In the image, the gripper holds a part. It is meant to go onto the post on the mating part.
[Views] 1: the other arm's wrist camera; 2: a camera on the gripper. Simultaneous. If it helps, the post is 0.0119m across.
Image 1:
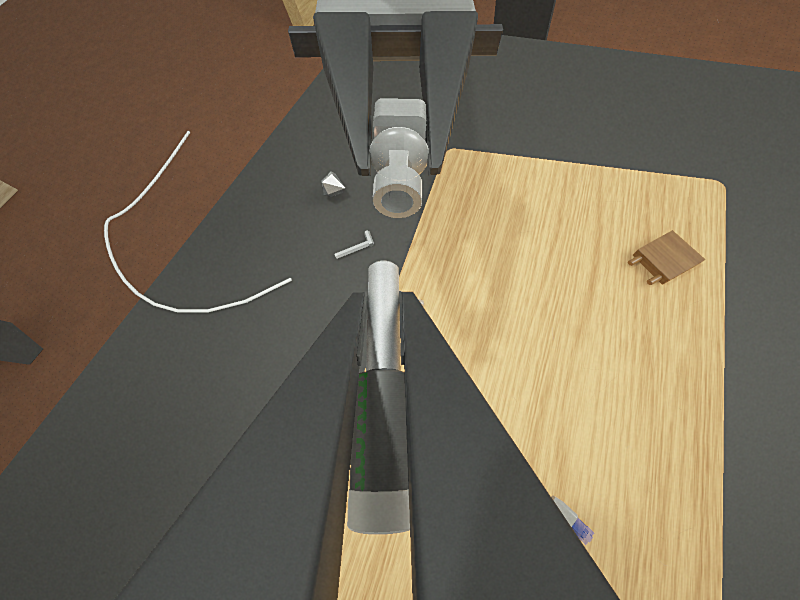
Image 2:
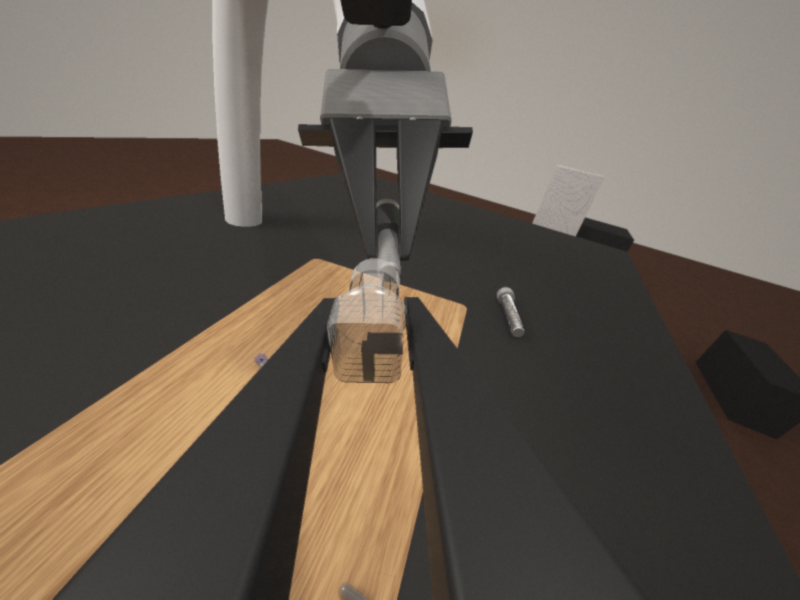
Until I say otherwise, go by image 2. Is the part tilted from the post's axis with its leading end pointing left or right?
Right

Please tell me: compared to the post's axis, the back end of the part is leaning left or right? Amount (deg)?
Left, 3°

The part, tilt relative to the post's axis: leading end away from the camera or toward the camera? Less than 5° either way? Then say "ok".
ok

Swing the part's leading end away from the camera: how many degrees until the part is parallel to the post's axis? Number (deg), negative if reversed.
-1

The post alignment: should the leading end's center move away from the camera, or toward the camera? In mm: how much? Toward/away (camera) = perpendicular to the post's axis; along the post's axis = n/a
Away, 11.2 mm

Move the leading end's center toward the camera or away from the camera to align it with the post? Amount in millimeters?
Away, 11.2 mm

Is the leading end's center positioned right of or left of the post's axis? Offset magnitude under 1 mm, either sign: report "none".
Left

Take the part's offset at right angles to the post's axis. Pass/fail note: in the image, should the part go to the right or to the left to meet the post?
To the right
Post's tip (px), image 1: (383, 266)
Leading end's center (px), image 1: (397, 202)
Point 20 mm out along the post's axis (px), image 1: (383, 226)
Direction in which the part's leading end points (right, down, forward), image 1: [-0.03, 0.91, -0.42]
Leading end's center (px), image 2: (375, 279)
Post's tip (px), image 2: (389, 273)
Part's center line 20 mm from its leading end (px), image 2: (372, 307)
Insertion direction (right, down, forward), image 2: [-0.04, -0.59, 0.81]
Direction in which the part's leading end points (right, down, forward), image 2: [0.00, -0.58, 0.81]
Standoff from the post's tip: 23.0 mm
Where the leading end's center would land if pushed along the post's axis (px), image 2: (376, 253)
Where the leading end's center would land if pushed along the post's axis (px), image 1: (398, 250)
